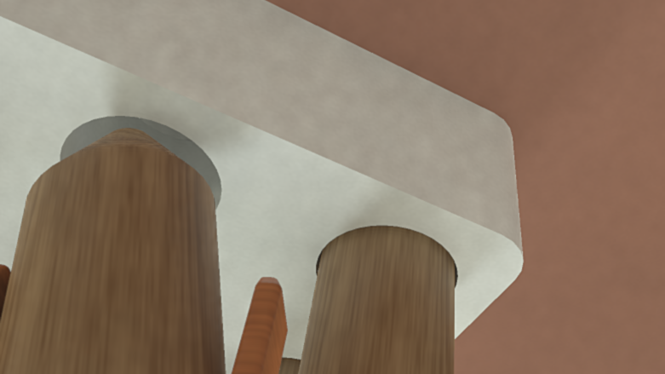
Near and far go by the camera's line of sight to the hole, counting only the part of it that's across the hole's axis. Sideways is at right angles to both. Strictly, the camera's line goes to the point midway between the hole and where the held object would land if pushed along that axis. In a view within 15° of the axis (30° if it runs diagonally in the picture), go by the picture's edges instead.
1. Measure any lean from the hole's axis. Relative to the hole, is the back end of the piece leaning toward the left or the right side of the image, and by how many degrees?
Toward the right side, 15 degrees

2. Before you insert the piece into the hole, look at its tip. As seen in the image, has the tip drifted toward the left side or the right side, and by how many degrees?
The left side, 15 degrees

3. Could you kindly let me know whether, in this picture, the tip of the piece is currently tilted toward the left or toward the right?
The tip is tilted toward the left.

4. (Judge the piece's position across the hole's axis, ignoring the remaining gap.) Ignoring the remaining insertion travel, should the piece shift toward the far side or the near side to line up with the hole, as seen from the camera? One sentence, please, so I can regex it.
It should shift toward the far side.

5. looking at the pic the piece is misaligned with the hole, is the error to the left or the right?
to the left
